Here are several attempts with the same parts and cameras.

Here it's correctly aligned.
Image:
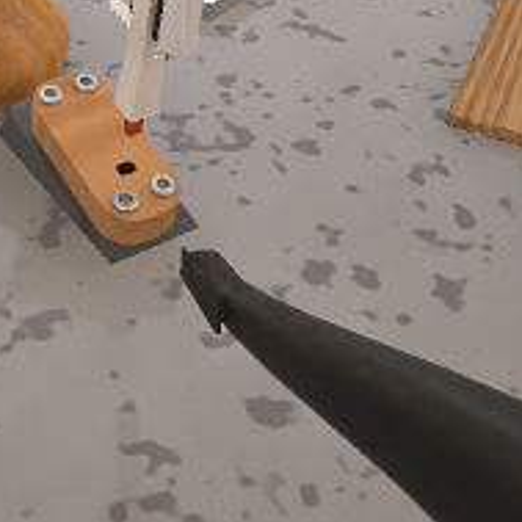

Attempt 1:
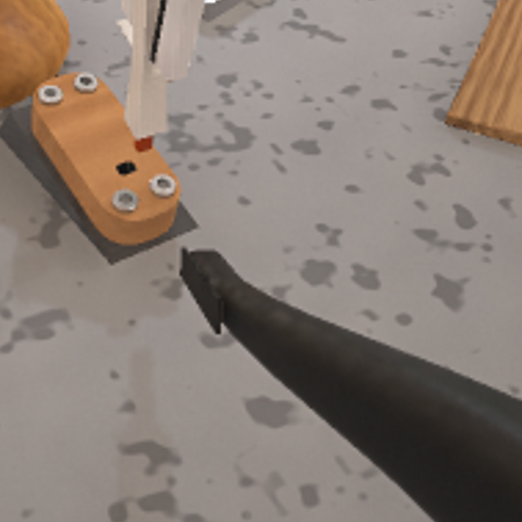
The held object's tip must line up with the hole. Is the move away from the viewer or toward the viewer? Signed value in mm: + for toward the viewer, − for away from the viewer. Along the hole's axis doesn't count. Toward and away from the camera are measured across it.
+1
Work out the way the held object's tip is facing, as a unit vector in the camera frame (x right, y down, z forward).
[-0.03, 0.66, 0.75]

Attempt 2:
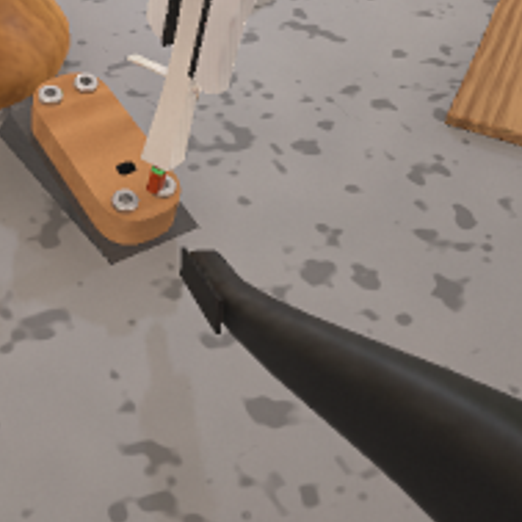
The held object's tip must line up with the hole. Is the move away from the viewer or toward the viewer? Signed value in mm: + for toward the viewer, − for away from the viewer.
-7
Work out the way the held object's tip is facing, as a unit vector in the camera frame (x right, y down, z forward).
[-0.20, 0.87, 0.45]
